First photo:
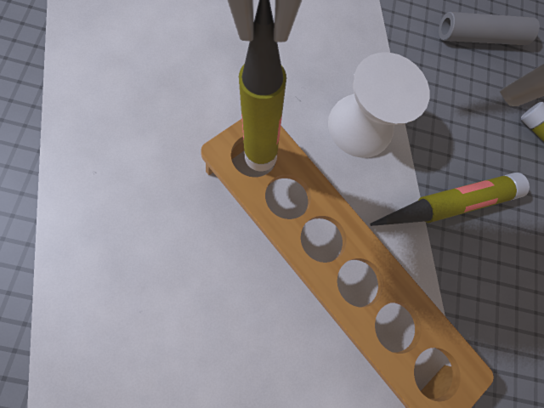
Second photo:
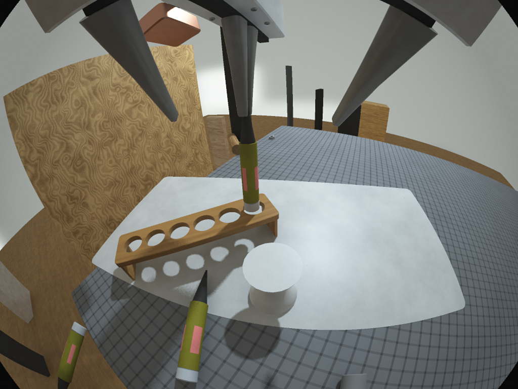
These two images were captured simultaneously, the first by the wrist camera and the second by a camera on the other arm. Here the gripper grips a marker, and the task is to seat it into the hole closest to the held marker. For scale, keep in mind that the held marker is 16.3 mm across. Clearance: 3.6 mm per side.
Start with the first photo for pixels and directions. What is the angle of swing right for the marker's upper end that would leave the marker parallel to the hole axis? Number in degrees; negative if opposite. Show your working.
Bottom at [260, 156]
50 mm back along its center line: [262, 107]
If it were straight, that would be at [276, 108]
The difference has a component of 14.4 px left
At about 2.58 px/mm, that's 14.4 / 2.58 = 5.6 mm
Its upper end leans asin(5.6 / 50) = 6° that way, so its bottom points right
So: 6
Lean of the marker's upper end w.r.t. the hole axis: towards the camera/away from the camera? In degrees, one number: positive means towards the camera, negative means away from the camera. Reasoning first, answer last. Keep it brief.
Bottom at [260, 156]
50 mm back along its center line: [262, 107]
If it were straight, that would be at [276, 108]
The difference has a component of 3.5 px towards the camera
At about 2.28 px/mm, that's 3.5 / 2.28 = 1.5 mm
Its upper end leans asin(1.5 / 50) = 2° that way, so its bottom points away from the camera
So: 2
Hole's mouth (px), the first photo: [253, 155]
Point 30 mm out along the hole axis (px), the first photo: [261, 129]
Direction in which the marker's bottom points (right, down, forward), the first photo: [-0.04, 0.27, 0.96]
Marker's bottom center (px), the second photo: [251, 208]
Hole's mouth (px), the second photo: [253, 207]
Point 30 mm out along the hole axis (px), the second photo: [251, 183]
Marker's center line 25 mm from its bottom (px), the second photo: [250, 187]
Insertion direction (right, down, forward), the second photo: [0.07, 0.81, 0.58]
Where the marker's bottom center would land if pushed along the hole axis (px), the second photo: [251, 209]
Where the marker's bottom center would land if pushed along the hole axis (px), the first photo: [260, 157]
